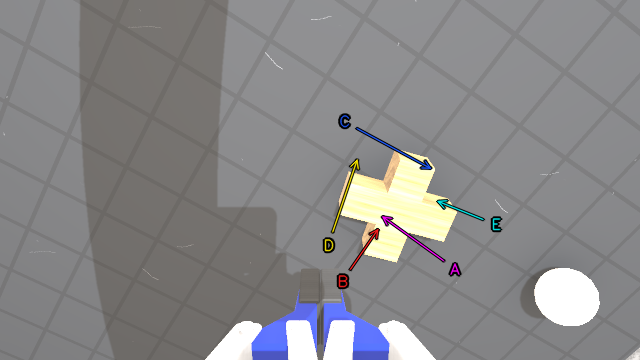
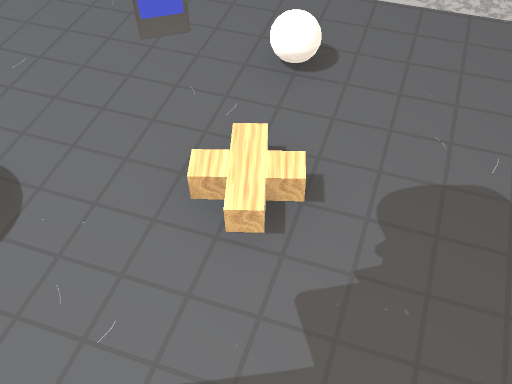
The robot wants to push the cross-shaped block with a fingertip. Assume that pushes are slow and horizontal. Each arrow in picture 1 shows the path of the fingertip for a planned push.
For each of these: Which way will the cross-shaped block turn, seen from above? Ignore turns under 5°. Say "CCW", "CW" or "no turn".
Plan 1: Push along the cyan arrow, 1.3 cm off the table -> CCW
